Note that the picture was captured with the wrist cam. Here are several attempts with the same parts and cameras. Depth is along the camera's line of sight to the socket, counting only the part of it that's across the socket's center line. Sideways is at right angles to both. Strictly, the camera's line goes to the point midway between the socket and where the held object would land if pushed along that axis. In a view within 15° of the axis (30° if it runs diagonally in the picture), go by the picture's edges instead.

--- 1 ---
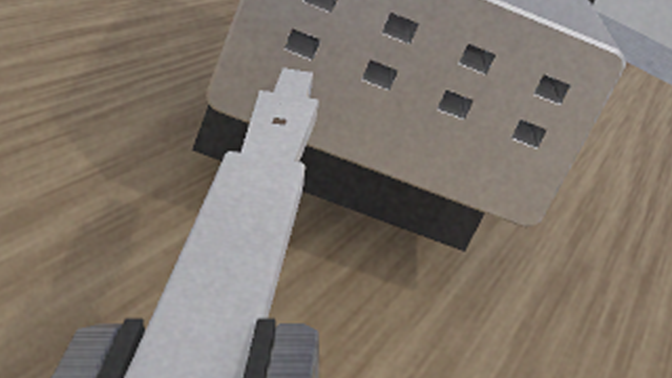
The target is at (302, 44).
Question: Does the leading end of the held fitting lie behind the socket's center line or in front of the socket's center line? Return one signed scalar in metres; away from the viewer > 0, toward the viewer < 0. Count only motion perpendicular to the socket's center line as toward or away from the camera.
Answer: 0.0013

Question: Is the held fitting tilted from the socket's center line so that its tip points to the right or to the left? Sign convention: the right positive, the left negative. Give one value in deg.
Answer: 1
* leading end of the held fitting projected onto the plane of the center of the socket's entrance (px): (305, 53)

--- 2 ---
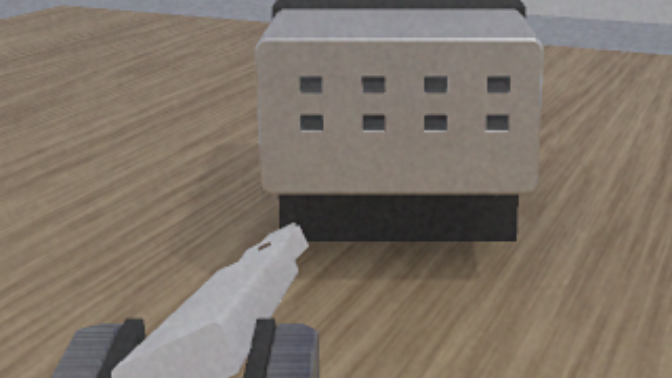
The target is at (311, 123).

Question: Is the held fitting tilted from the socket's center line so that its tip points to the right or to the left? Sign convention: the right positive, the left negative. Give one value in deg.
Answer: 5
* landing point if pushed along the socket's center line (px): (316, 124)

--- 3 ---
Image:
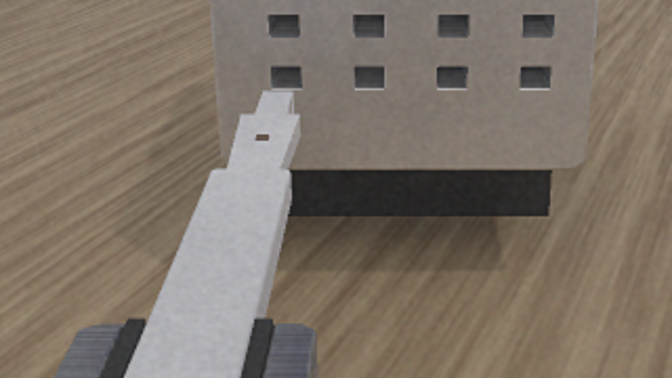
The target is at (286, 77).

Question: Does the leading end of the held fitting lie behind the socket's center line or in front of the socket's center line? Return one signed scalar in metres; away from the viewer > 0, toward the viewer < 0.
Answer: 0.0000

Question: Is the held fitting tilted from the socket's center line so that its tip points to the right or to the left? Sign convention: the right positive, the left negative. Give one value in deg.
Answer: 0
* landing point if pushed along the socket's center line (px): (286, 77)

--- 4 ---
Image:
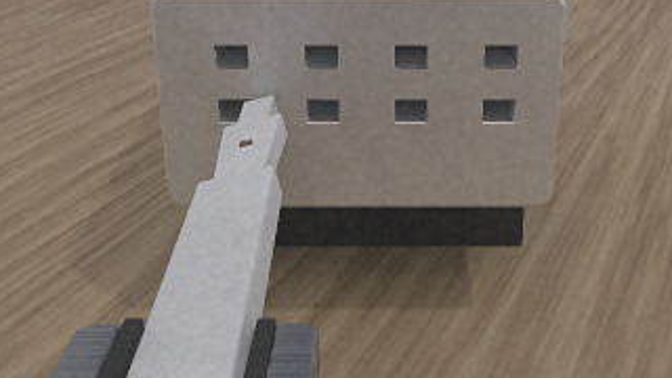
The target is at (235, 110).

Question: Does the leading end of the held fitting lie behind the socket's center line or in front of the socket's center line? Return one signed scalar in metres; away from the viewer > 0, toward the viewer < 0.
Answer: -0.0024

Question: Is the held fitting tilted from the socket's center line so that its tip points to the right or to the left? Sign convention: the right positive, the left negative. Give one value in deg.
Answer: -2
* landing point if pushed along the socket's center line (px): (262, 105)

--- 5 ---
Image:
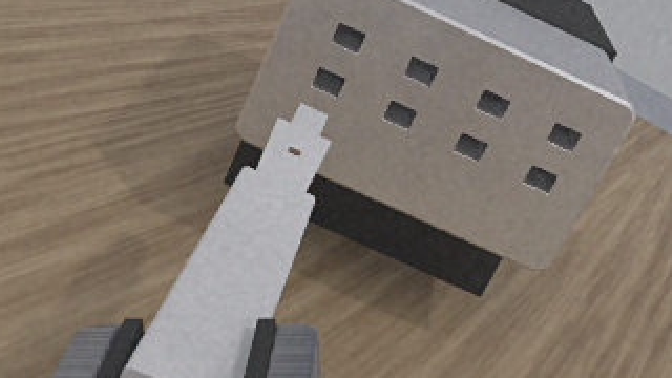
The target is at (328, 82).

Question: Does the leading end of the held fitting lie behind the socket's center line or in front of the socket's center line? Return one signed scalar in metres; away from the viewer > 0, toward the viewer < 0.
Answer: -0.0001

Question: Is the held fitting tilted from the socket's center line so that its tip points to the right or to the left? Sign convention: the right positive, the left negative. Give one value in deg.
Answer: 0
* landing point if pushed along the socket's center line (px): (328, 82)

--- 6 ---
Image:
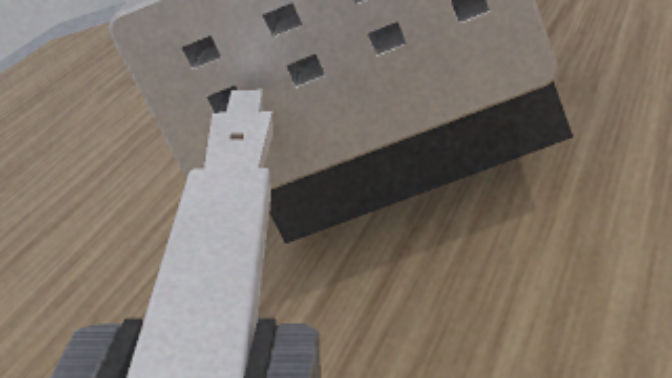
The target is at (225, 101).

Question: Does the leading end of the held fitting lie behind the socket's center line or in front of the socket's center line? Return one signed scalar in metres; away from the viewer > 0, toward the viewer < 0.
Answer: -0.0027

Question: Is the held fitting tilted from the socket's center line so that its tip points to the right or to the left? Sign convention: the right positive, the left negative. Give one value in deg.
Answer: -2
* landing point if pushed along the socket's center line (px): (250, 92)

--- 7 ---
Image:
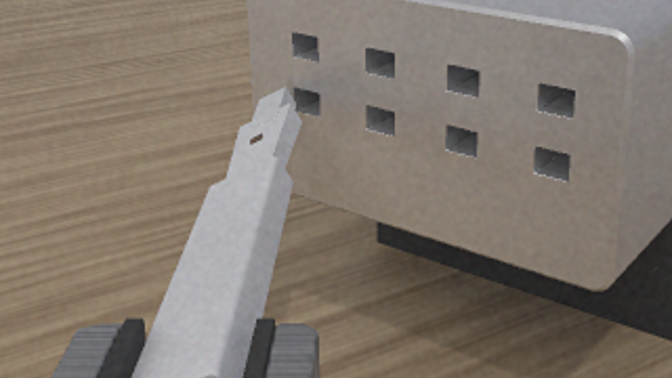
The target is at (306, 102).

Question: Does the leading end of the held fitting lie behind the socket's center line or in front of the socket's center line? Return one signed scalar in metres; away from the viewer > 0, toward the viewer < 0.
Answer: 0.0036

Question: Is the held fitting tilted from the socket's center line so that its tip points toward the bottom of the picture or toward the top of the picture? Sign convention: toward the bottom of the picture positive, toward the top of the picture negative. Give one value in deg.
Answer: -16
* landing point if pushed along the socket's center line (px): (285, 98)
